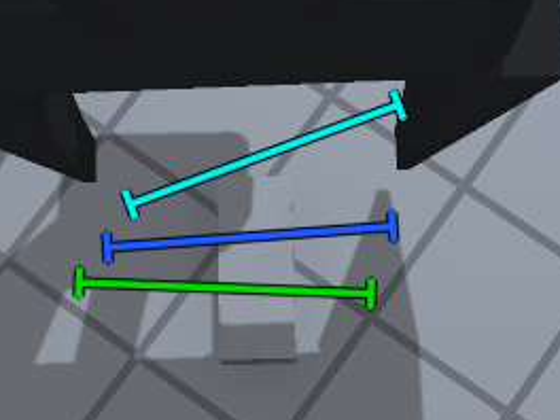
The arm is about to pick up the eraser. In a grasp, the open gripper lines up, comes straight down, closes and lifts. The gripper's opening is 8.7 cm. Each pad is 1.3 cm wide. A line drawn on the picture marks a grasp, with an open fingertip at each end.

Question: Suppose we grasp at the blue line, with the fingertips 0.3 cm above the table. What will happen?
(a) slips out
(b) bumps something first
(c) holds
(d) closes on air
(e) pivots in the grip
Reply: c
